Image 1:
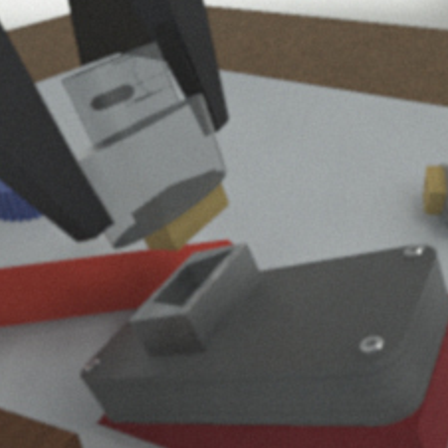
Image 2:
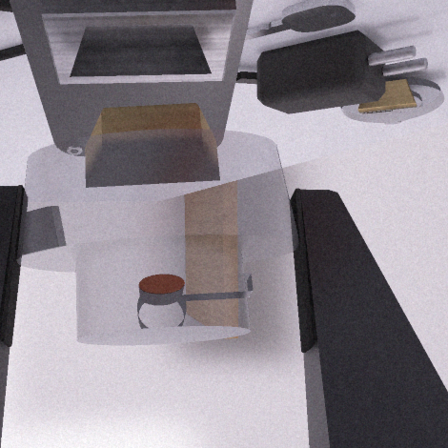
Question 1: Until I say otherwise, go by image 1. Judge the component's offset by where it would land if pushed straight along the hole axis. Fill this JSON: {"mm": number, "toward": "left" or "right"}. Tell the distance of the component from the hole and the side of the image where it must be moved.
{"mm": 4.9, "toward": "left"}

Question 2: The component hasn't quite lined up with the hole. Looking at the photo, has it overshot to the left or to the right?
It has overshot to the right.

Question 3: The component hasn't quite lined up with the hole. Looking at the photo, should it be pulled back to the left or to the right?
It should be pulled back to the left.

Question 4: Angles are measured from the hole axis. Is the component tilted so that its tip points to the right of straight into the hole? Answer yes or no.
no

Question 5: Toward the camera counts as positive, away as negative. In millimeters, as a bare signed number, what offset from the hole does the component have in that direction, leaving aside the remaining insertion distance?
2.1
